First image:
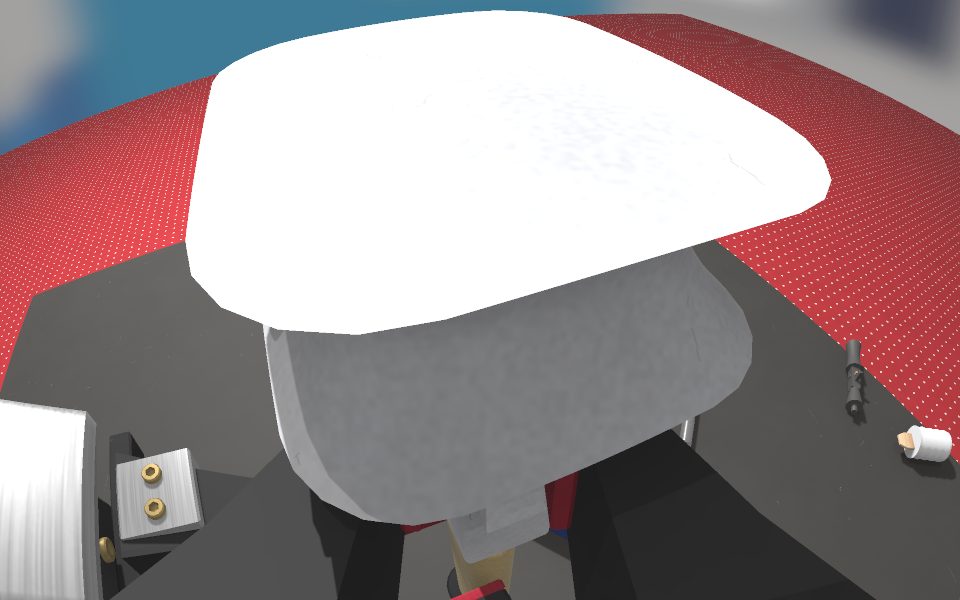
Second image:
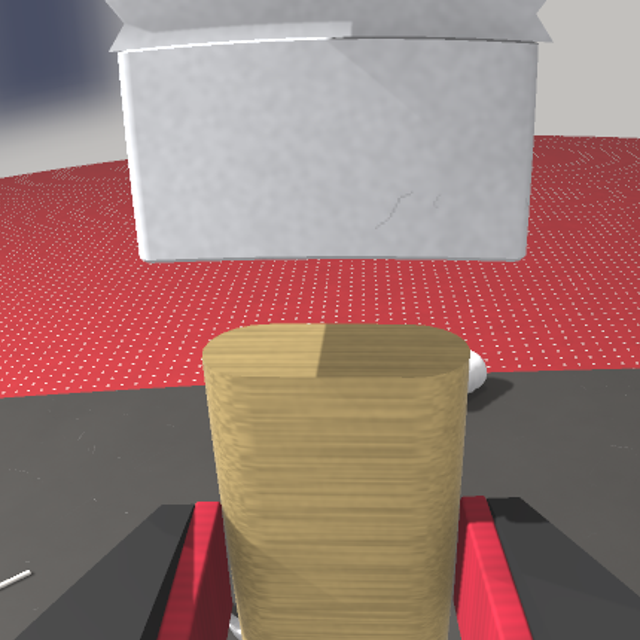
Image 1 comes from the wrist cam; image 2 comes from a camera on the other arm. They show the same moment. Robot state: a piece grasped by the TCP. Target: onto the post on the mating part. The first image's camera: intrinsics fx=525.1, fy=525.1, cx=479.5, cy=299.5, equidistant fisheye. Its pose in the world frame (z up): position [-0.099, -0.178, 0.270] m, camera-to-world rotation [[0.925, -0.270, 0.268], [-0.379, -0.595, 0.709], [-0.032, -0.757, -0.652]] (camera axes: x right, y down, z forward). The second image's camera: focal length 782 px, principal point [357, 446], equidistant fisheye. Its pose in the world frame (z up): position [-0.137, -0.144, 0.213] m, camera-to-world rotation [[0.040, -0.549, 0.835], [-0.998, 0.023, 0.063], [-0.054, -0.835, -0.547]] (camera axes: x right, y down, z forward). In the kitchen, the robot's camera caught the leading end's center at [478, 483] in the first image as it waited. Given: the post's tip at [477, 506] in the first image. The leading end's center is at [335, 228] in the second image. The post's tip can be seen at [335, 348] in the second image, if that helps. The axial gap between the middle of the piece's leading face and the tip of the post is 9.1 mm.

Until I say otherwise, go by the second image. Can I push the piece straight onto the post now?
Yes. It's lined up and straight, so guide it straight on.
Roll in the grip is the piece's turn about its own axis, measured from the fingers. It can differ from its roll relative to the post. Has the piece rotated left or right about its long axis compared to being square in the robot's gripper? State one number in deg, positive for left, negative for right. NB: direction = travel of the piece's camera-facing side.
-22
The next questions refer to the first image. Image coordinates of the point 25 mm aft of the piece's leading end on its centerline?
[474, 387]
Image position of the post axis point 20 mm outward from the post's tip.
[474, 447]
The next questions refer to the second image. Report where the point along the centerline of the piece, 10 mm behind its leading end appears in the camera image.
[332, 84]
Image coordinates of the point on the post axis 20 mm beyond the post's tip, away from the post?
[327, 71]
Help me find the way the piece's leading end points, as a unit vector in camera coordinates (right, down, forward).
[0.01, 0.84, 0.55]
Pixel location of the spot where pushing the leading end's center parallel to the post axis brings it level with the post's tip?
[338, 347]
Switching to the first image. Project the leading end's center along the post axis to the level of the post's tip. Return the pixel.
[479, 507]
